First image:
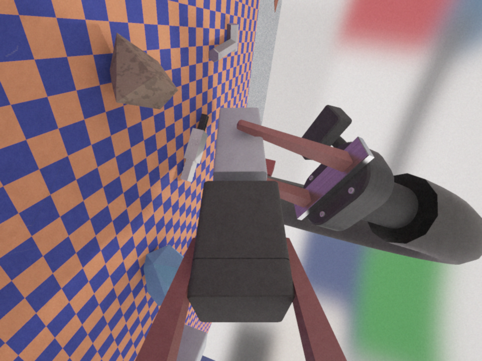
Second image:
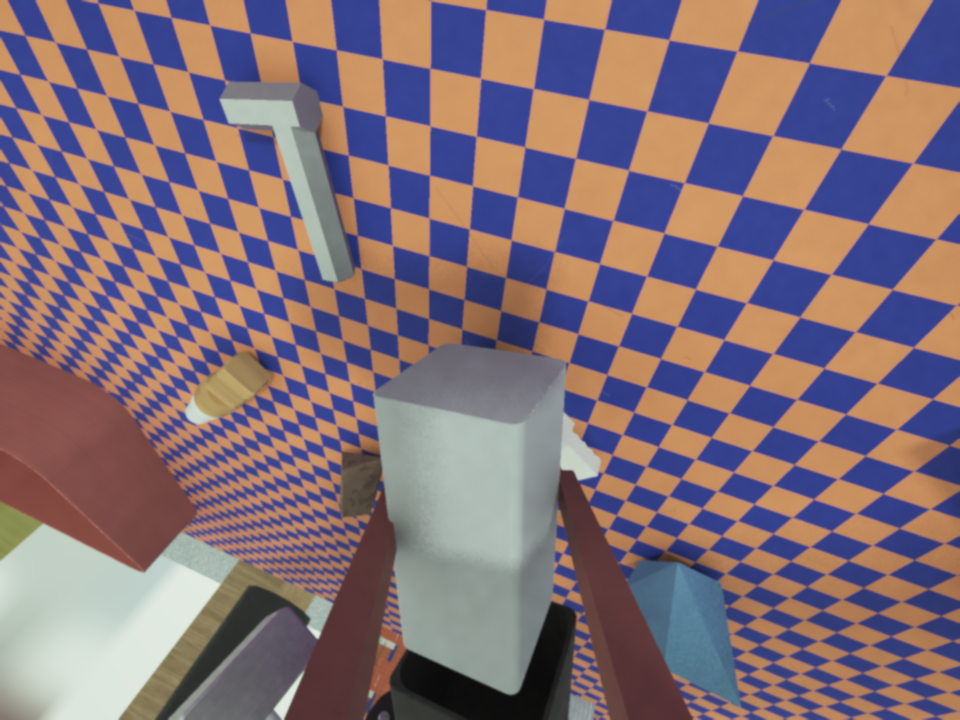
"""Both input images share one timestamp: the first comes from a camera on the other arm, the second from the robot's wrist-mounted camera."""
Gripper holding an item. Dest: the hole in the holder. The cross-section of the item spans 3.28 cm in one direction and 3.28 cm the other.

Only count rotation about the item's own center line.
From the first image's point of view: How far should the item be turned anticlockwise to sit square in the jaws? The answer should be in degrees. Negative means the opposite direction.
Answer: -24.9
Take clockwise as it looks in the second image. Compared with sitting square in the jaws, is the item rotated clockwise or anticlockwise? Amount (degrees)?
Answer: 24.9 deg clockwise
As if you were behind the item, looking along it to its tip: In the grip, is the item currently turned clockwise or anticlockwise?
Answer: clockwise
